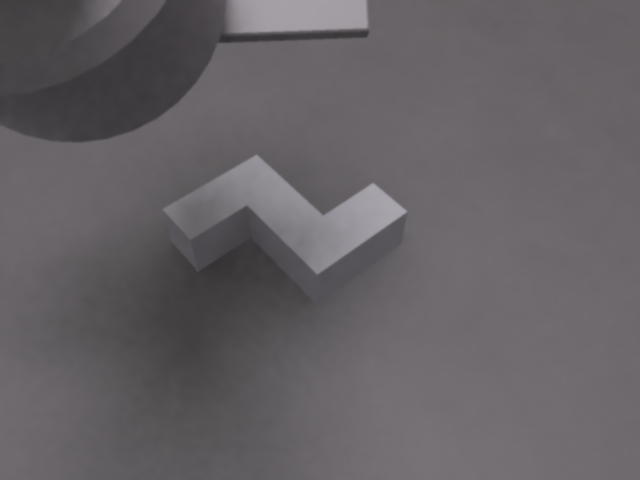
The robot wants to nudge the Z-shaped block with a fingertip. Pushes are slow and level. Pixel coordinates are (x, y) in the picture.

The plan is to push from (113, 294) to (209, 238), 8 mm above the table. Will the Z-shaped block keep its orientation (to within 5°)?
No
